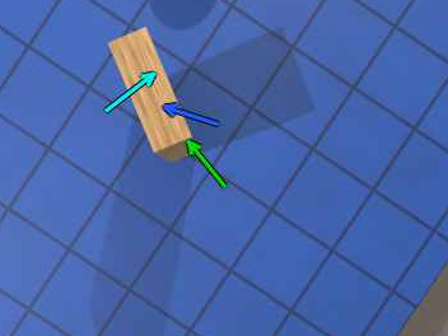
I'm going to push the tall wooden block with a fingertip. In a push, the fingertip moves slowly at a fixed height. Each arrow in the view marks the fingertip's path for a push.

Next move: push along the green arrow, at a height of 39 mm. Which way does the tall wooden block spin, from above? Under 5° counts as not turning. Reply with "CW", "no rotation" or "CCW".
no rotation
